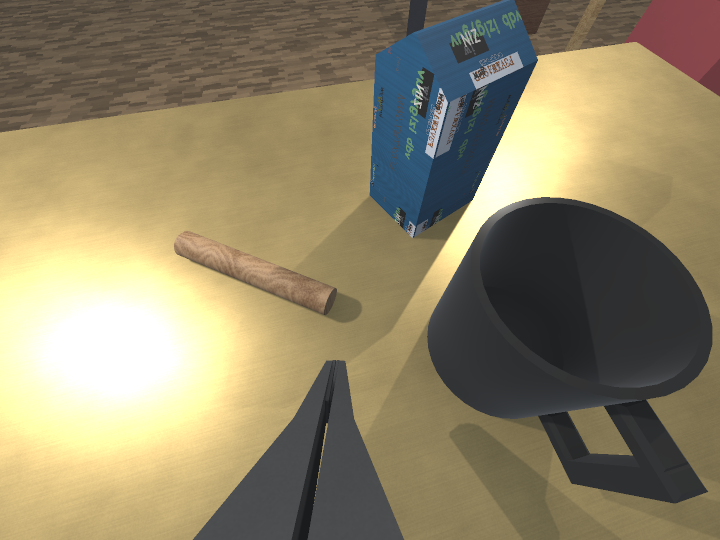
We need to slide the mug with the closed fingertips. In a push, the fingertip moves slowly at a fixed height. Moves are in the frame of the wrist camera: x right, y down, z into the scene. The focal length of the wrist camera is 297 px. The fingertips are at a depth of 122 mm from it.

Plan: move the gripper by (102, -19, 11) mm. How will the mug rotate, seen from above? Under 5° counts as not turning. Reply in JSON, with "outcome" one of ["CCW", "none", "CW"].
{"outcome": "none"}

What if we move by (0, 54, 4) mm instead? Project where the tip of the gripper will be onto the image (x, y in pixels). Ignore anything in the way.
(336, 494)

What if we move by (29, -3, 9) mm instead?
(403, 354)
